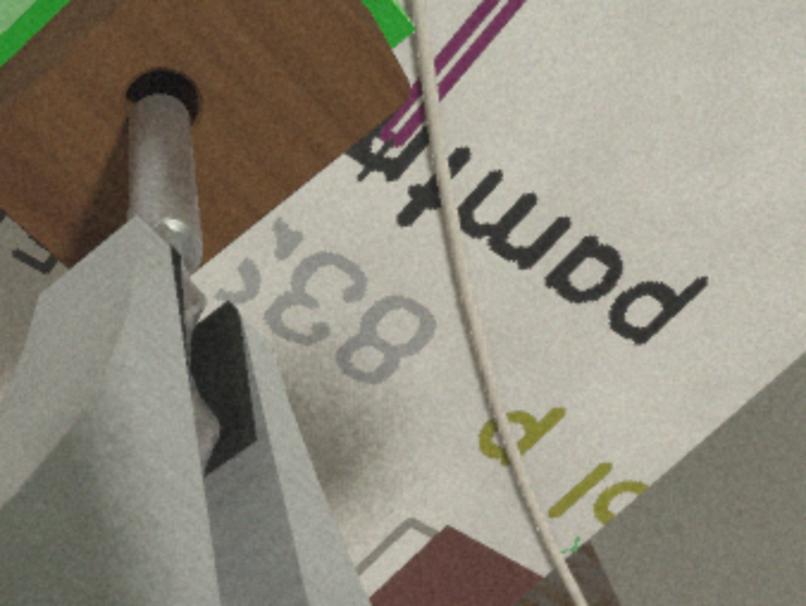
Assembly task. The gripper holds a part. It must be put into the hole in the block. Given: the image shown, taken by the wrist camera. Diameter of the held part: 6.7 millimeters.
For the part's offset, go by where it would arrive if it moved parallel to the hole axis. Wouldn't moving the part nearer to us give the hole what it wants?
Yes
